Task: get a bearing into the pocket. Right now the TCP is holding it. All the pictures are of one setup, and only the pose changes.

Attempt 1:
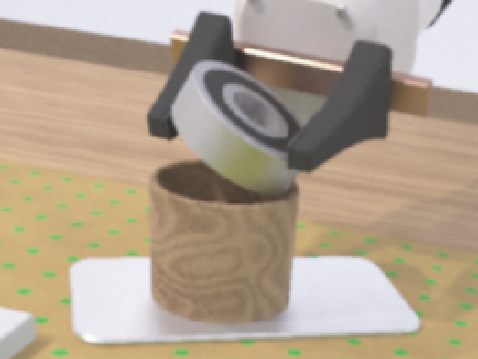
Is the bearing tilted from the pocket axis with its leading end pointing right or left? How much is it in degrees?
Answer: Left, 28 deg
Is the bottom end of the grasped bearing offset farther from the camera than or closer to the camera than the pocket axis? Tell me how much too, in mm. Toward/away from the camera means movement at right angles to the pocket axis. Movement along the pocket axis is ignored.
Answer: Farther, 2 mm

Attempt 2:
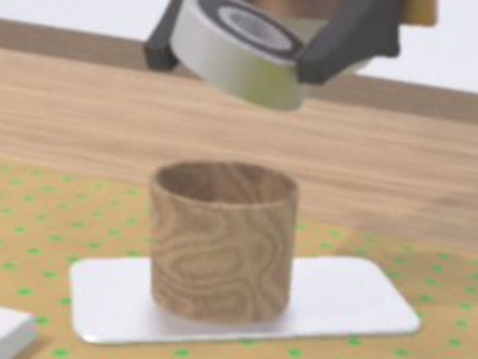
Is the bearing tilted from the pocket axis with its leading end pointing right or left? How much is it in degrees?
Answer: Left, 19 deg
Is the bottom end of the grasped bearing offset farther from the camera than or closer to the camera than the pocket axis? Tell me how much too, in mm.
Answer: Farther, 6 mm

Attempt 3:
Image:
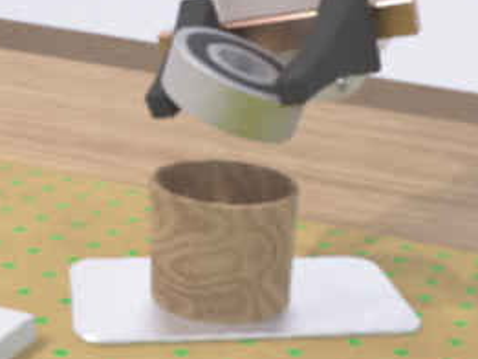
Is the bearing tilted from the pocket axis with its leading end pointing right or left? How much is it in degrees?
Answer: Left, 17 deg
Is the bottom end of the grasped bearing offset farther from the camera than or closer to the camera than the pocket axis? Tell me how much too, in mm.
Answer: Farther, 6 mm

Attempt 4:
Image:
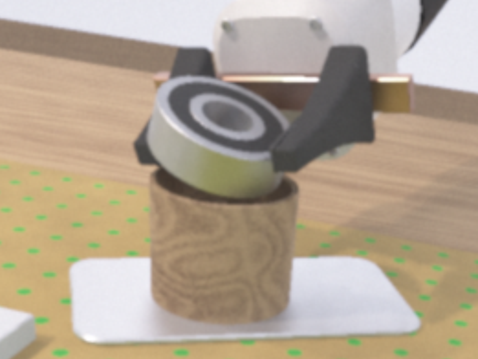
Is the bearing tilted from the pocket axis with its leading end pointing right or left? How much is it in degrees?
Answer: Left, 13 deg
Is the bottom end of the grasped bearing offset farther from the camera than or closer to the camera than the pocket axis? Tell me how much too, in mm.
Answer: 0 mm

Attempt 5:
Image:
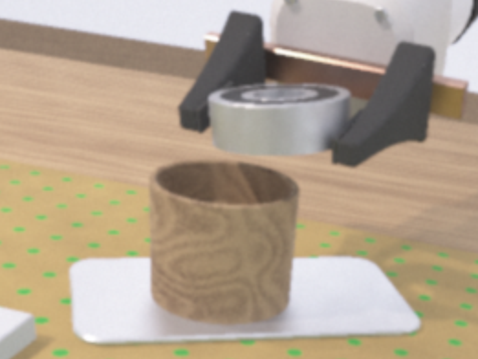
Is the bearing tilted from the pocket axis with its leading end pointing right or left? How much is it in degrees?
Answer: Right, 7 deg

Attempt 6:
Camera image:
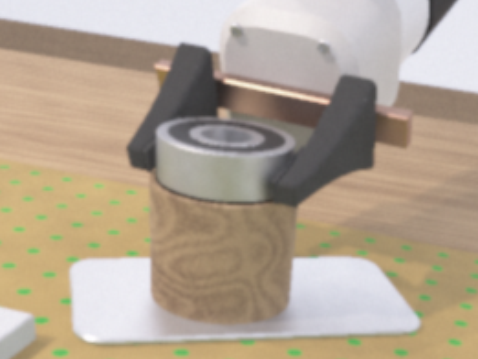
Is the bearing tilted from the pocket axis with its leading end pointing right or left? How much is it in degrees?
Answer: 0 deg
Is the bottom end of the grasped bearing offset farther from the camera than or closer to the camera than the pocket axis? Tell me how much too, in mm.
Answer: 0 mm

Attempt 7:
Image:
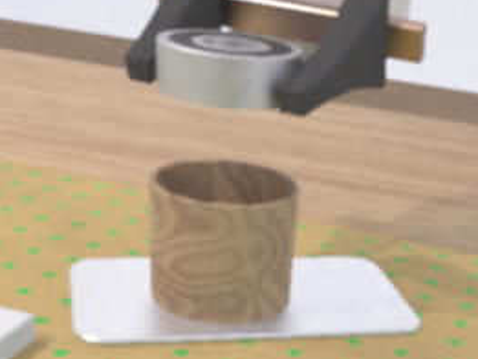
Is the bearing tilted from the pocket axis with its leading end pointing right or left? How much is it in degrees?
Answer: 0 deg
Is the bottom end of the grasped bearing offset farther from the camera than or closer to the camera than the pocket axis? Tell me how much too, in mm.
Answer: 0 mm
